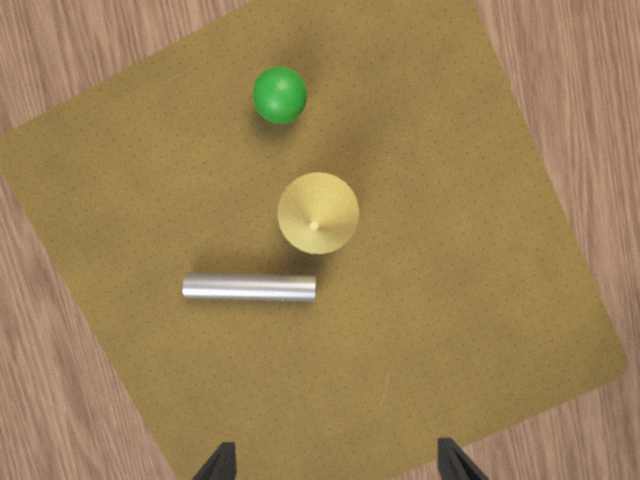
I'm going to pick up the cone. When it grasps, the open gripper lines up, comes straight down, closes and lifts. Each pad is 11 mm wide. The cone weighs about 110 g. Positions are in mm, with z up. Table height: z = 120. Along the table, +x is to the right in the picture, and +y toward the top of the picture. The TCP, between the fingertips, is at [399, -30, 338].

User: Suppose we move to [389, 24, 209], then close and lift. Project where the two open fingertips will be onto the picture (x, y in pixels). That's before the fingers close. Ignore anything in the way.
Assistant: [261, 241] and [370, 238]

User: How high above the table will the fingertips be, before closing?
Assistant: 89 mm

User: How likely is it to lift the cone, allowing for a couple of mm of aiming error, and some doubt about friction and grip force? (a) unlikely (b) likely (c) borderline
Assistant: a
